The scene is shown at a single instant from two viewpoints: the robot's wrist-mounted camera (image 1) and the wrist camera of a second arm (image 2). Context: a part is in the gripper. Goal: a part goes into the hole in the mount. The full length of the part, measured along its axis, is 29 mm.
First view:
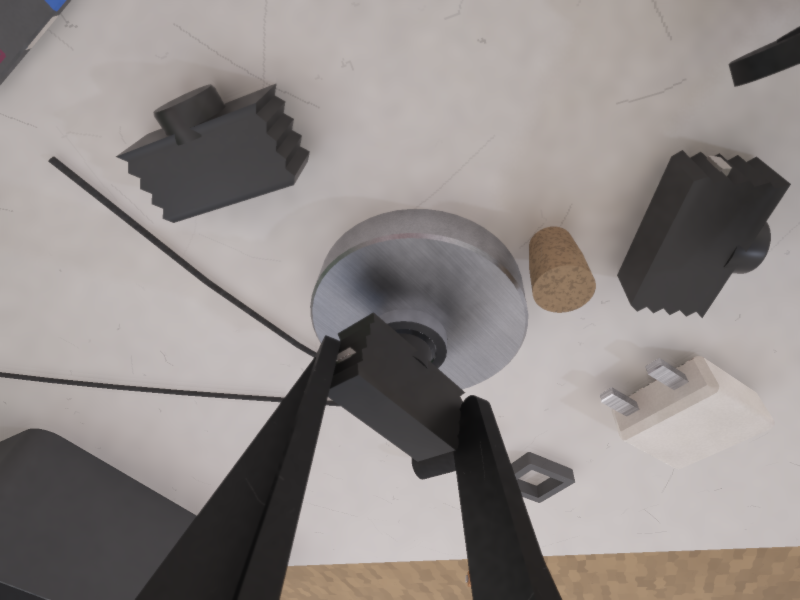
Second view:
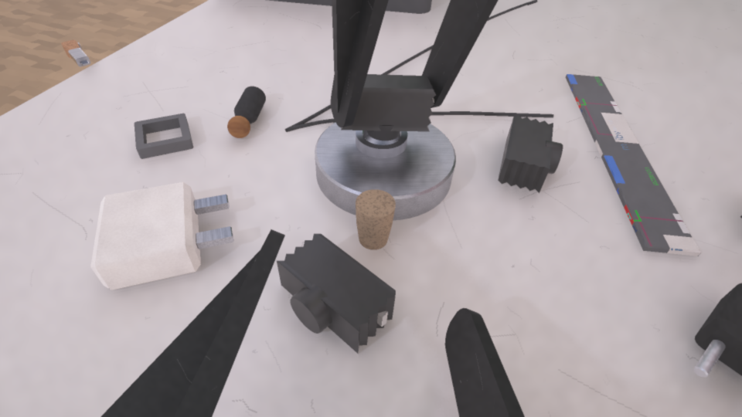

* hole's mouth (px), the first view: (406, 350)
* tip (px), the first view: (406, 350)
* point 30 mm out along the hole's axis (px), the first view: (398, 423)
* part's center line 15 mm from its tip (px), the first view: (398, 385)
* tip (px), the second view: (383, 132)
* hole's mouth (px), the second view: (381, 133)
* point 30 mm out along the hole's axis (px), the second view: (385, 82)
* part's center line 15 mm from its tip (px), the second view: (385, 107)
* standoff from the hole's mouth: 0.9 mm
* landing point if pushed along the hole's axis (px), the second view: (383, 133)
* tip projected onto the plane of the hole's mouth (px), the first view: (406, 348)
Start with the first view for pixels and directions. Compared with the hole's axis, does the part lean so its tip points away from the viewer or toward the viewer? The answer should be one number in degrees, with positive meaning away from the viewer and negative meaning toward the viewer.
-2
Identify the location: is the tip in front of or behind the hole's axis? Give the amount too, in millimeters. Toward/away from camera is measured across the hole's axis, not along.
1.0 mm in front
